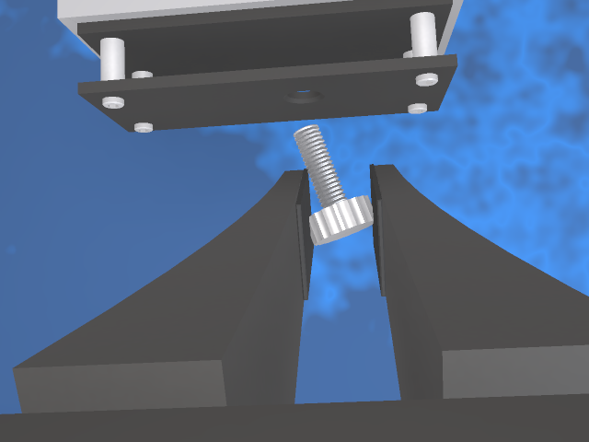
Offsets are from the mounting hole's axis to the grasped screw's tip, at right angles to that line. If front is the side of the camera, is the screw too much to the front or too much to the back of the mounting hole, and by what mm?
Too much to the front, 2 mm.
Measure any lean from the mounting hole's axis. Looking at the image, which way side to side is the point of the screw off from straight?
Left
